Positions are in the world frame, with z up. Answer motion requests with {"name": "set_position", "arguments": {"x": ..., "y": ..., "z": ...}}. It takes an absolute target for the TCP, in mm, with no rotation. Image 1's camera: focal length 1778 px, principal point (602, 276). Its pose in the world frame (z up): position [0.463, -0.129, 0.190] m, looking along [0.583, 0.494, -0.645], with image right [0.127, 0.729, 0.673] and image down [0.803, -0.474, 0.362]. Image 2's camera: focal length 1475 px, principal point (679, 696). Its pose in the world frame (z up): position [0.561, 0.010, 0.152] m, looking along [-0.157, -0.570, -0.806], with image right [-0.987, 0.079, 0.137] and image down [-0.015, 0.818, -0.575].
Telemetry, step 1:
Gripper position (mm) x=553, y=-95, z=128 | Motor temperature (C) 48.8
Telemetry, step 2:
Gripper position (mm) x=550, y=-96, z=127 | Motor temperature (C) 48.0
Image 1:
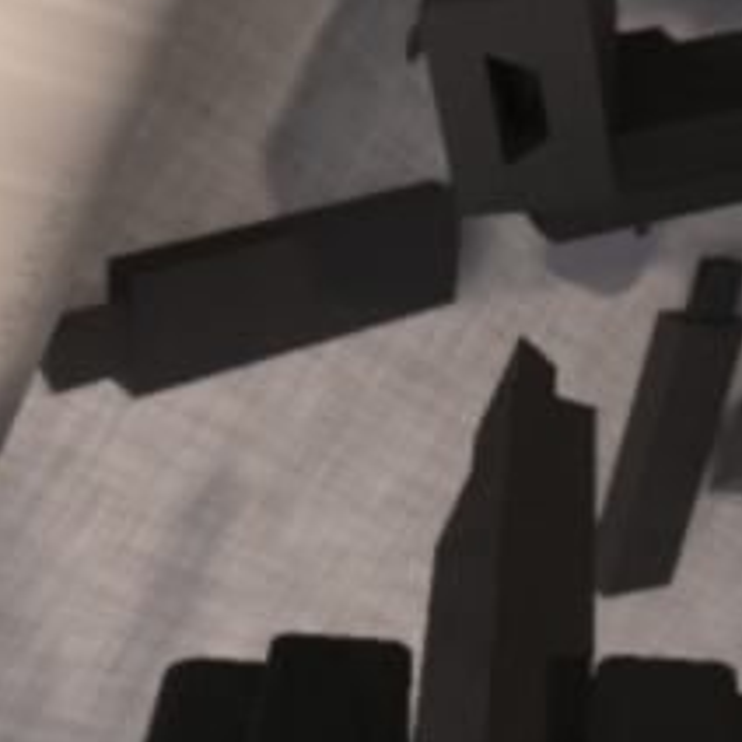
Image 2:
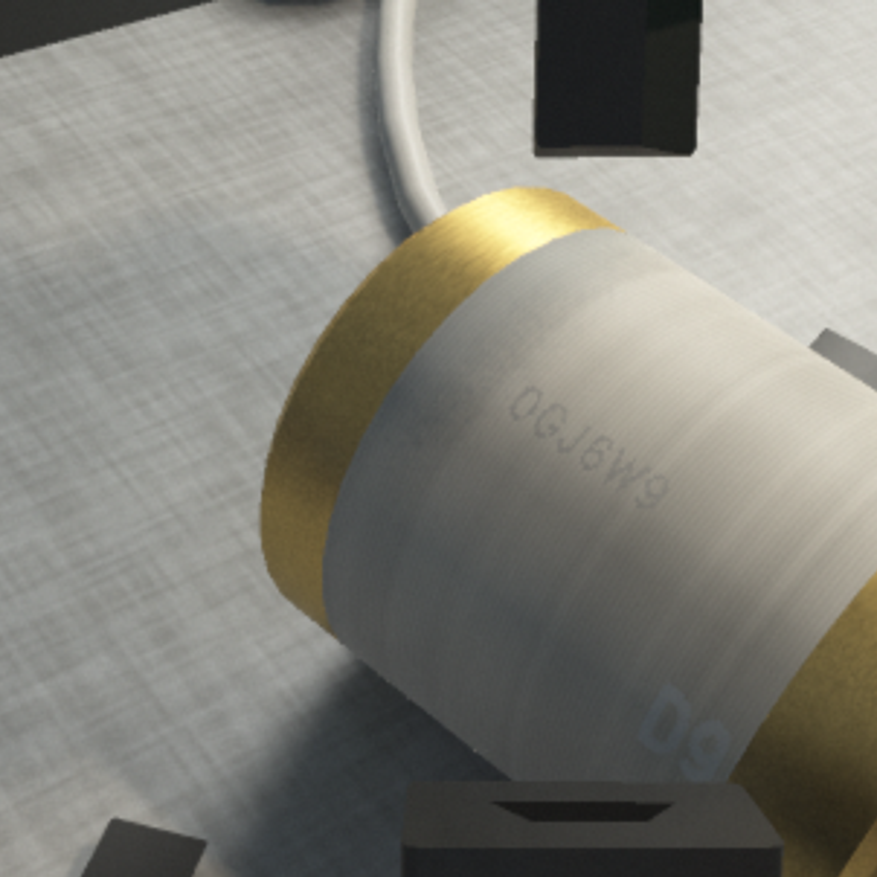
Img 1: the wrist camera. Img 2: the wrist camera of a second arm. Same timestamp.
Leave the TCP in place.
{"name": "set_position", "arguments": {"x": 550, "y": -96, "z": 127}}
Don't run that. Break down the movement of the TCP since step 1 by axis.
x=-3, y=-1, z=-1
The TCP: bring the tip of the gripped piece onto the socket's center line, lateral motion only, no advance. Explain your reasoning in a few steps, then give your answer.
Now at x=550, y=-96, z=127
Move by x=-1, y=-2, z=-1
x: 550 - 1 = 549
y: -96 - 2 = -98
z: 127 - 1 = 126
Final answer: {"name": "set_position", "arguments": {"x": 549, "y": -98, "z": 126}}
